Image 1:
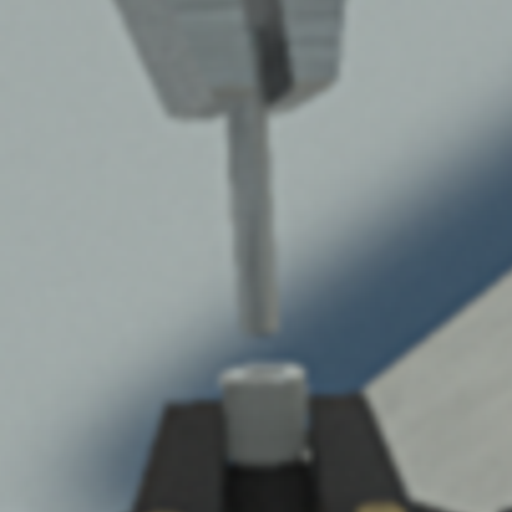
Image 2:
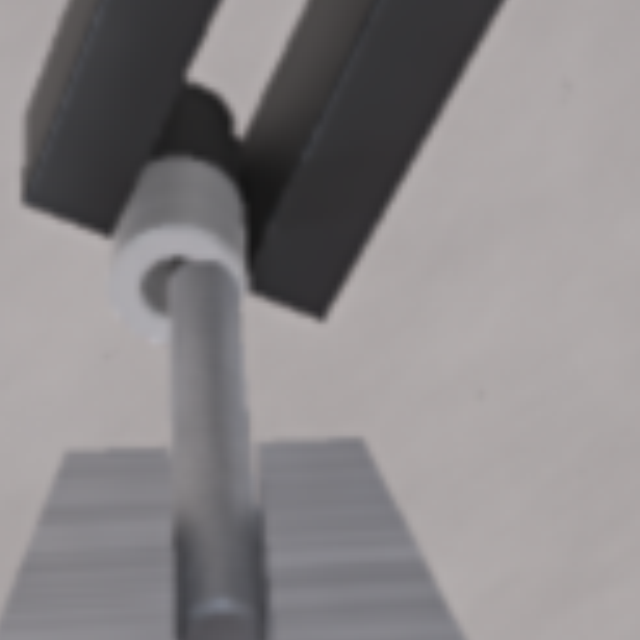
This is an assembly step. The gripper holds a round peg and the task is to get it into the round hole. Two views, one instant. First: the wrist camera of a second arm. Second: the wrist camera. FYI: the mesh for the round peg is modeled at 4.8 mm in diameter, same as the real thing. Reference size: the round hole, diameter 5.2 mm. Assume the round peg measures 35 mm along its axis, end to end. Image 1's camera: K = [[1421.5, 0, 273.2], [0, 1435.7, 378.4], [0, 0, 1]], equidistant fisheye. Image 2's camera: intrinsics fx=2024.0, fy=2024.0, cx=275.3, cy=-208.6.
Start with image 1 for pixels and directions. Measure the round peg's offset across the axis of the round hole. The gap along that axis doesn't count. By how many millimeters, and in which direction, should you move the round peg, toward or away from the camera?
4 mm away from the camera
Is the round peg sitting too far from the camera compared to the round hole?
No
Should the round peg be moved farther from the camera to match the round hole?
Yes
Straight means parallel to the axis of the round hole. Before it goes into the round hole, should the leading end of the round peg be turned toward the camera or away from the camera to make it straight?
toward
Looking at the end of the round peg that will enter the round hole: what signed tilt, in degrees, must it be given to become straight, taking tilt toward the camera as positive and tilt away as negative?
2°
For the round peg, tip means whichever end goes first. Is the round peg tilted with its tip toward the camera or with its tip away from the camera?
It's tilted 2° with its tip away from the camera.
